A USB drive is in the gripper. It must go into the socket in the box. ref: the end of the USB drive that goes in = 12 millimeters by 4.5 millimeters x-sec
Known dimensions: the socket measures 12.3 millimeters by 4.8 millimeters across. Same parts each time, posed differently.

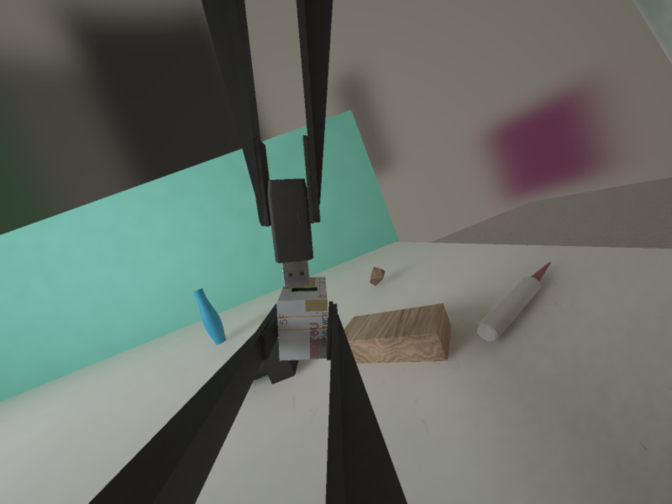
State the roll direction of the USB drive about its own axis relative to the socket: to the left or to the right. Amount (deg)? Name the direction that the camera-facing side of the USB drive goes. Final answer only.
6° right
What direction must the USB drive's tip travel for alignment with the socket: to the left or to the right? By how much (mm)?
3.3 mm right
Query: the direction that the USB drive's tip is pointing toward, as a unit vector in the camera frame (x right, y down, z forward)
[0.06, 0.98, 0.20]

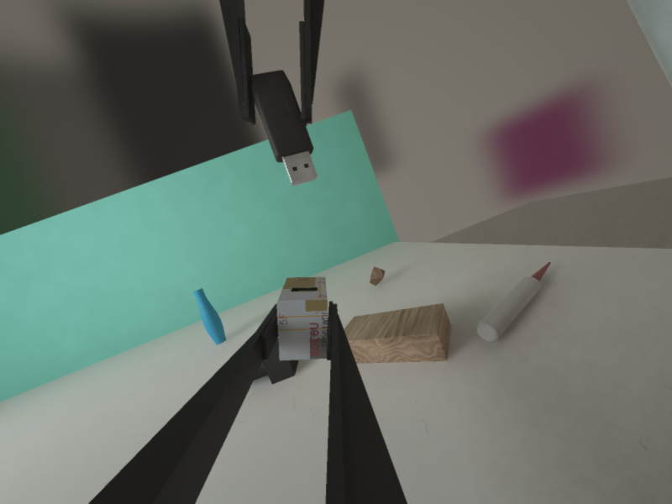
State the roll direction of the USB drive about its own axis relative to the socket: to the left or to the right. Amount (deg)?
11° right
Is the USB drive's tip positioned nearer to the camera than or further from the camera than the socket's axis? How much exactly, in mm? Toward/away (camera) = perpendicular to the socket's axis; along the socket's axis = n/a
1.9 mm further
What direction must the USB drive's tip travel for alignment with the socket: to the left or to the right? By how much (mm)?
1.2 mm left
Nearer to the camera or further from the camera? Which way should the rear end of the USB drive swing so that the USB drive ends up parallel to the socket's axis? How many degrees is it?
12° nearer
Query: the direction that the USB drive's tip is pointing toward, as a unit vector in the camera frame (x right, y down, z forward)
[0.34, 0.94, 0.03]

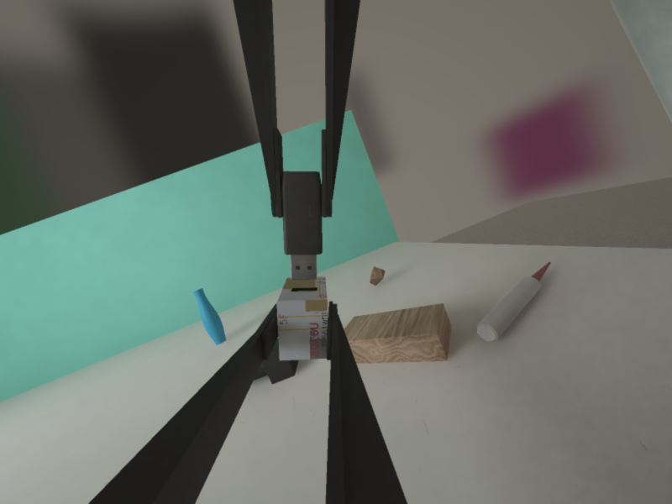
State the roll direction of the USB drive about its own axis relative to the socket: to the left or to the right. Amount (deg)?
0°
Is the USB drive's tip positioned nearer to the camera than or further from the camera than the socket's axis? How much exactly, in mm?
0.0 mm
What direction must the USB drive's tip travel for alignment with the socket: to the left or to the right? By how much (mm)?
0.0 mm
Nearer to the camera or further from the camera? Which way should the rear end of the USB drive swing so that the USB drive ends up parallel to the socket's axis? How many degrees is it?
0°
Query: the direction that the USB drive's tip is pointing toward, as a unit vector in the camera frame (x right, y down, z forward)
[0.00, 0.98, 0.20]

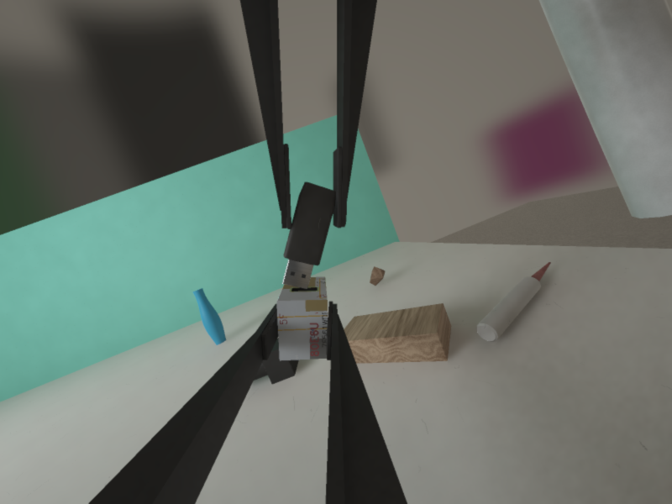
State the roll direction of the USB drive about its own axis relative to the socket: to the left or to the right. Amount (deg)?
8° right
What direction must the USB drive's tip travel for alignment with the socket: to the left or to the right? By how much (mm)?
4.5 mm right
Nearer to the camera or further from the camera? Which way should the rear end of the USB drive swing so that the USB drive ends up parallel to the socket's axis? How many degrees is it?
8° nearer
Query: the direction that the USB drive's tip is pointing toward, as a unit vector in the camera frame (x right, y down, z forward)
[-0.25, 0.97, 0.02]

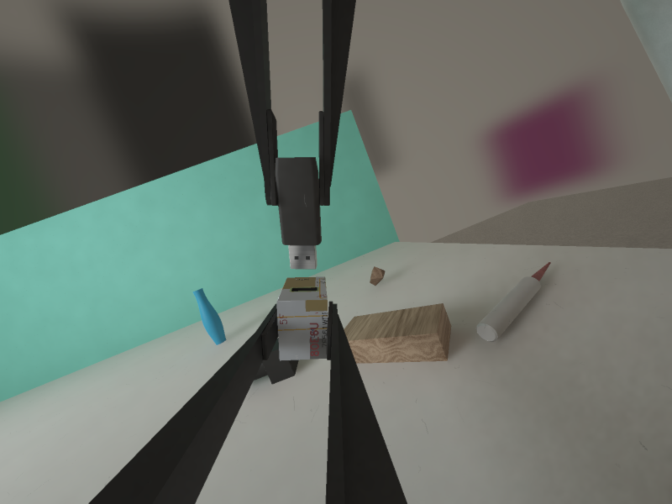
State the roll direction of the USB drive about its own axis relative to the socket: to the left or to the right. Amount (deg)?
9° left
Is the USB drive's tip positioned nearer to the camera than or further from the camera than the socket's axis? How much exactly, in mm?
0.0 mm
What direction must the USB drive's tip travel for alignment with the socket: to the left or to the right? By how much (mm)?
0.0 mm
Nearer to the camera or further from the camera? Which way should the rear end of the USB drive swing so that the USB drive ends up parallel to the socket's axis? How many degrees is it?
9° further
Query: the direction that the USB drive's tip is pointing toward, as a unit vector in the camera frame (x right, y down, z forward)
[0.02, 0.93, 0.36]

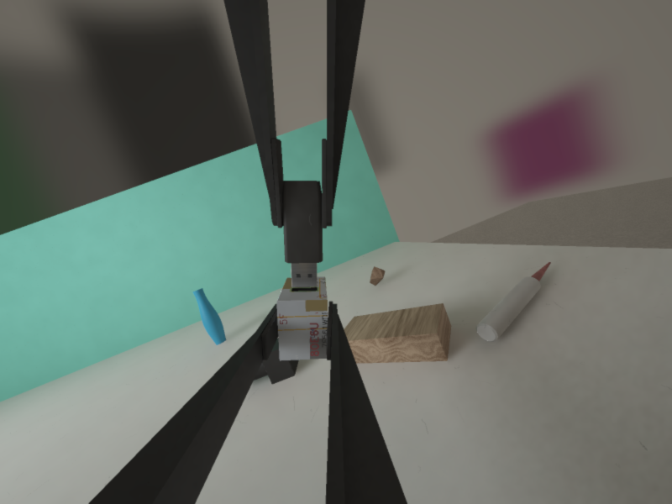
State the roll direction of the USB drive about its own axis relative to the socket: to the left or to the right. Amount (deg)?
0°
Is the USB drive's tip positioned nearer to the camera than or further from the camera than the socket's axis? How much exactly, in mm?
0.0 mm
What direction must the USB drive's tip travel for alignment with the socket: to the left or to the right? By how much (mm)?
0.1 mm left
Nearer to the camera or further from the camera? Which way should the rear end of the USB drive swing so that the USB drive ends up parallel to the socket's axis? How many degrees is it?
0°
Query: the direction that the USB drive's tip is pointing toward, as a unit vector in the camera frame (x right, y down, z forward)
[0.00, 0.98, 0.20]
